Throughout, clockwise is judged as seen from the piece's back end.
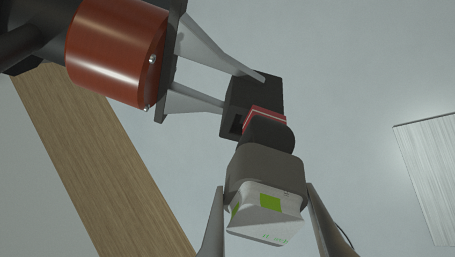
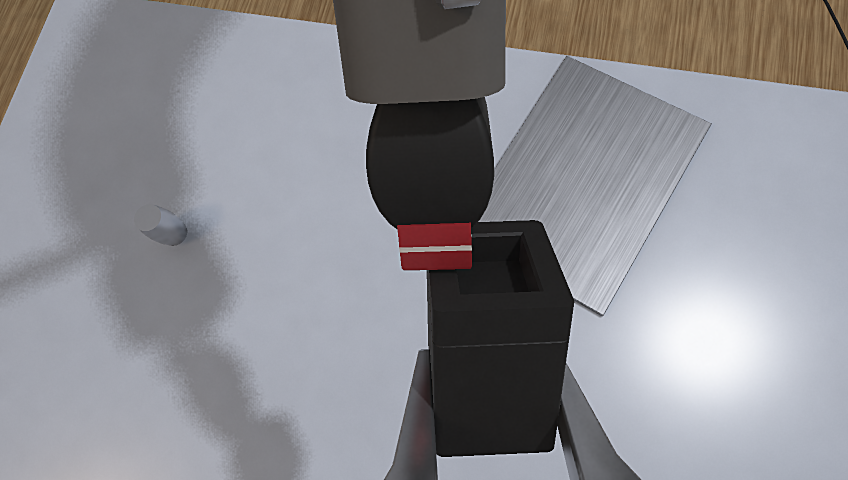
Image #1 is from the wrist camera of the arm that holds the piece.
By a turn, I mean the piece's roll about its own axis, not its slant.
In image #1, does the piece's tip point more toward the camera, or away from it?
Away
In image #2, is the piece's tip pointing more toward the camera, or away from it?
Away
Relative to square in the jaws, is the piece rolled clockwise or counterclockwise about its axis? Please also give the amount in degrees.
Clockwise, 21 degrees
